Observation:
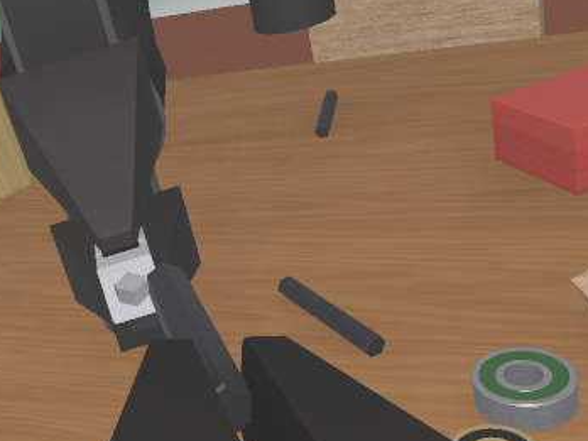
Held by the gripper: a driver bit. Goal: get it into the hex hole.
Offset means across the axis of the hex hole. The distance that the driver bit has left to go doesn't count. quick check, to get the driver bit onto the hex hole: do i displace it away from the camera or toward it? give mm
away from the camera, 9 mm
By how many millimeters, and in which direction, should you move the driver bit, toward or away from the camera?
9 mm away from the camera
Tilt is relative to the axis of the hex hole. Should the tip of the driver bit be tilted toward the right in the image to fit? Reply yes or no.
yes
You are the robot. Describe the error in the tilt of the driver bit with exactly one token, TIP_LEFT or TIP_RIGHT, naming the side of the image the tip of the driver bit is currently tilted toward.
TIP_LEFT
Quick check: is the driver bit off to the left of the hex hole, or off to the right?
It's off to the right.
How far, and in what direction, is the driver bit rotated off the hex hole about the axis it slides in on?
8.7 degrees clockwise
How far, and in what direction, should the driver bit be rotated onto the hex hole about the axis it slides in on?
8.7 degrees counterclockwise
